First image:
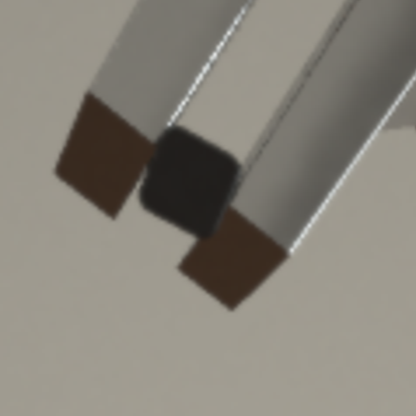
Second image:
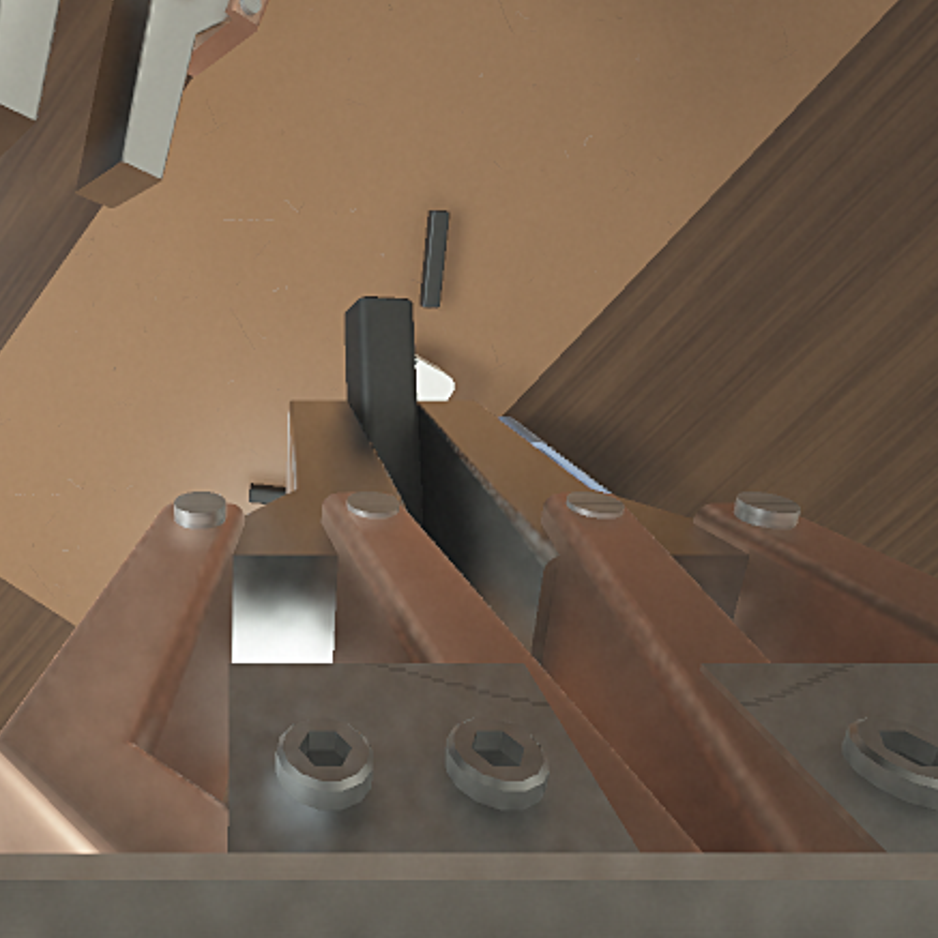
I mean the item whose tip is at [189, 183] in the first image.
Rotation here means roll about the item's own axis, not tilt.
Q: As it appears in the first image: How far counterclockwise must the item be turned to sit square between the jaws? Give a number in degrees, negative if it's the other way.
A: -10
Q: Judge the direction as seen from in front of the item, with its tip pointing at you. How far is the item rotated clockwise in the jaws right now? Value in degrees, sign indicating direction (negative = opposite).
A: -10
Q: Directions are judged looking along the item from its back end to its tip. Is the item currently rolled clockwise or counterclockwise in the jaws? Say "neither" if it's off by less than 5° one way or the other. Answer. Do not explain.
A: clockwise
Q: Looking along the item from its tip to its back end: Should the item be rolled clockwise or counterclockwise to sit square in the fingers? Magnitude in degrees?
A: 10° clockwise
